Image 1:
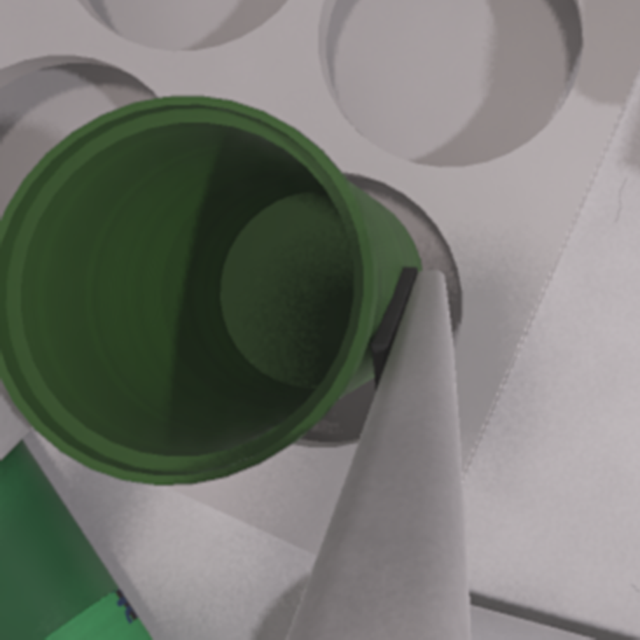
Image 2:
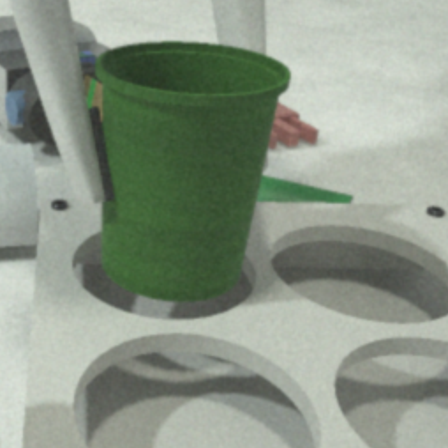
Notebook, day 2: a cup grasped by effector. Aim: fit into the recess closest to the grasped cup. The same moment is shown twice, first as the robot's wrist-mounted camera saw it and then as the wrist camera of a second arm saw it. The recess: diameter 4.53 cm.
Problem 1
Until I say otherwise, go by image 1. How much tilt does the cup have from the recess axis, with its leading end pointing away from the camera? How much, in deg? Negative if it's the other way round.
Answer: 0.0
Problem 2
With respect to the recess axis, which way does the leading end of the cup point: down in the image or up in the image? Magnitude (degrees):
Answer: 0.0 deg
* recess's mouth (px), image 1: (325, 307)
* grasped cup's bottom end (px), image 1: (320, 288)
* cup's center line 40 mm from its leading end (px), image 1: (213, 286)
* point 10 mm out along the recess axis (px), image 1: (305, 308)
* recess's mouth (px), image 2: (163, 265)
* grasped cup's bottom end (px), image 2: (170, 262)
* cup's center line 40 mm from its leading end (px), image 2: (187, 103)
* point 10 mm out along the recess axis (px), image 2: (166, 230)
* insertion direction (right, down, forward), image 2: [-0.02, 0.87, 0.50]
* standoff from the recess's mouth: 2.6 mm
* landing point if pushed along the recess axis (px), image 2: (169, 271)
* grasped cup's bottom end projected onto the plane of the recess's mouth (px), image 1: (325, 288)
